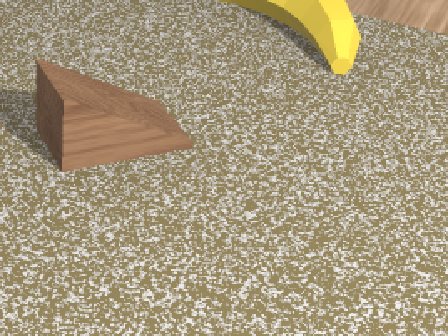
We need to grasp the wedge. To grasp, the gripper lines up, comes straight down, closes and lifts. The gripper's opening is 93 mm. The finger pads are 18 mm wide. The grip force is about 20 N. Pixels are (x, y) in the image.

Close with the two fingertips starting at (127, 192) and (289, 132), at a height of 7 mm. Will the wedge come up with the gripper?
No
